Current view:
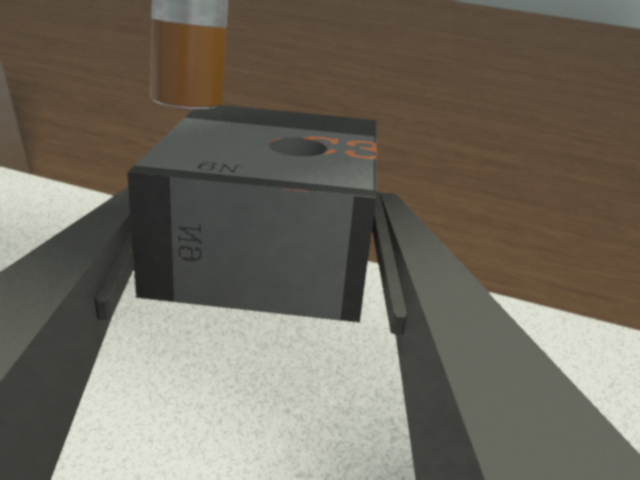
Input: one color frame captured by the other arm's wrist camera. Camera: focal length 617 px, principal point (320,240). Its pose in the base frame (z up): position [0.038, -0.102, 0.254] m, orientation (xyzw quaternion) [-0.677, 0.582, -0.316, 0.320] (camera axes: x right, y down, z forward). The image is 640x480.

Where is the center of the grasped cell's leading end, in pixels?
(186,102)
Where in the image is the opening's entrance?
(298,146)
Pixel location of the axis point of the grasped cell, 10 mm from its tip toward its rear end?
(189,32)
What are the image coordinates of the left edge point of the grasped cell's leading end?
(151,98)
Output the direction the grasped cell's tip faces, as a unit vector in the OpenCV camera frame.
[-0.12, 0.93, 0.35]
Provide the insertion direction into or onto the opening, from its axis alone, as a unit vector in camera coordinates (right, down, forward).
[-0.08, 0.89, 0.45]
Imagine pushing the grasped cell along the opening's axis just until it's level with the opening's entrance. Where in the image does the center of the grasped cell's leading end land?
(187,174)
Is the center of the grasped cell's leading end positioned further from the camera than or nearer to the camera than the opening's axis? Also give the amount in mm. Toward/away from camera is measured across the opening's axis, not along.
nearer, 17 mm
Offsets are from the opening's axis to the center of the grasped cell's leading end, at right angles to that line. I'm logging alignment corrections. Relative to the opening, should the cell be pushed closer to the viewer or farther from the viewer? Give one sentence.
It should be pushed farther from the viewer.
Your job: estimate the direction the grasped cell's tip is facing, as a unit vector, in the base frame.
[-0.27, 0.03, -0.96]
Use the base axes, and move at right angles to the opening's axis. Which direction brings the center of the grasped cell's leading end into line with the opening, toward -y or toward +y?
-y
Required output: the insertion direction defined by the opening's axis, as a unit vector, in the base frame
[-0.17, 0.00, -0.98]
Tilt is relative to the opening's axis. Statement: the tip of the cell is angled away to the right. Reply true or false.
false
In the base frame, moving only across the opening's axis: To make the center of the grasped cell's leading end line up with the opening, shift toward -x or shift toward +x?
+x
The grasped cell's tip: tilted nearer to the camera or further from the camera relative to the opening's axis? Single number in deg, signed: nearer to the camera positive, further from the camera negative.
5
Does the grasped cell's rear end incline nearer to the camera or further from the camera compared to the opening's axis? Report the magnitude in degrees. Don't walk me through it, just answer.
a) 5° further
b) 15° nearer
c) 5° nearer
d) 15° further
a
